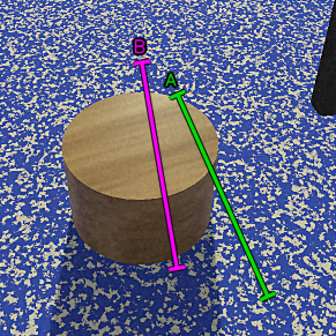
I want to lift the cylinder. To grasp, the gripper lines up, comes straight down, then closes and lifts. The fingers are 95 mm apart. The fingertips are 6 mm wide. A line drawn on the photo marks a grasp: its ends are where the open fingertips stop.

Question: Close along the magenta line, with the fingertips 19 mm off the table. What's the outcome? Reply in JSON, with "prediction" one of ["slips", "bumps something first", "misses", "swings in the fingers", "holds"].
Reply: {"prediction": "holds"}
